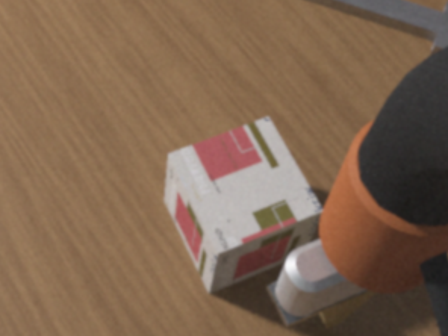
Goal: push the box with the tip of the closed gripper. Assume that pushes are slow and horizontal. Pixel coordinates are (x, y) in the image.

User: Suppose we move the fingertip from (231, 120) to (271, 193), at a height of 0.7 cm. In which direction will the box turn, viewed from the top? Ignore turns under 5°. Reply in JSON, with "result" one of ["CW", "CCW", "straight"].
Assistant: {"result": "CW"}
